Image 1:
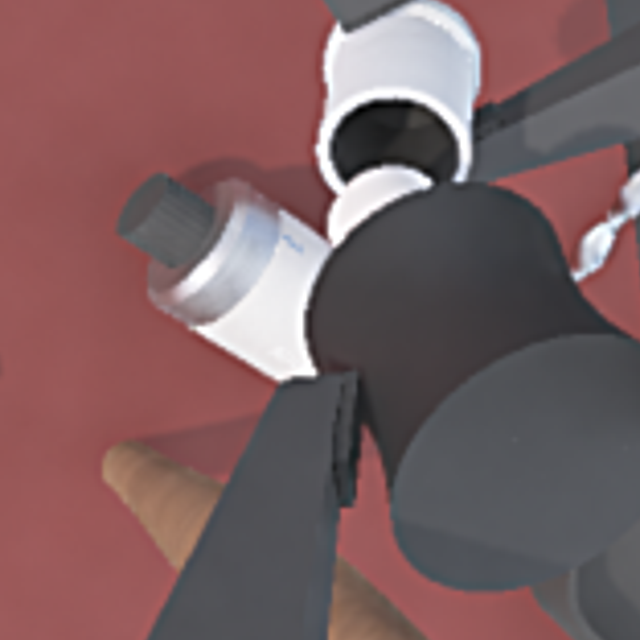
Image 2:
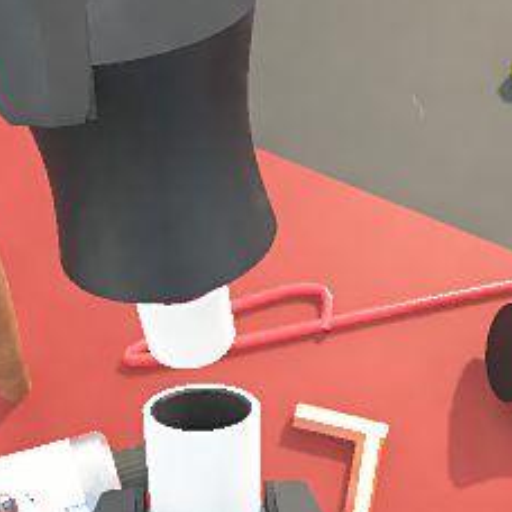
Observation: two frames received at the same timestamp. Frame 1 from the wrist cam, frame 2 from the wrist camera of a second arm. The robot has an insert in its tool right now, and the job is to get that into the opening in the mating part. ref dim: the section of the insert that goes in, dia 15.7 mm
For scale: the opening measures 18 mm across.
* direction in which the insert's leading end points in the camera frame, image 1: [-0.44, -0.50, 0.74]
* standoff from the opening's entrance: 13.0 mm
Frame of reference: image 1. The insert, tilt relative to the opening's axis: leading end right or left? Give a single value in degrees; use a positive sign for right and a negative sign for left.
-21
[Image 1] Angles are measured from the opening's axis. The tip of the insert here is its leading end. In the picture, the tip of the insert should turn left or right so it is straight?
right
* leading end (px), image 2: x=192, y=340
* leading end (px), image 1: x=383, y=215
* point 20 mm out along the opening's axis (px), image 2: x=197, y=305
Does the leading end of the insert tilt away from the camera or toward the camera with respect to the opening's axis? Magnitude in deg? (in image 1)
away, 6°
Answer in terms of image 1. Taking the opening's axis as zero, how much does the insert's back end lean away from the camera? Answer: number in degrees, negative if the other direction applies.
-6
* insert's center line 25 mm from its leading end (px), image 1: x=447, y=314
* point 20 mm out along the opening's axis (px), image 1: x=386, y=233
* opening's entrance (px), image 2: x=201, y=407
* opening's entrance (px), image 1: x=394, y=154
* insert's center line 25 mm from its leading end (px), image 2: x=165, y=219
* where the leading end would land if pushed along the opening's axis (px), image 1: x=388, y=164
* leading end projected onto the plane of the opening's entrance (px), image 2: x=195, y=404
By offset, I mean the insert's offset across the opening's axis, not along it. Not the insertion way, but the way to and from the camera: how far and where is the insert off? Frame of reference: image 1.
2.0 mm too far from the camera
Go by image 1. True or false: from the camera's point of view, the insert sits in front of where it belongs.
False
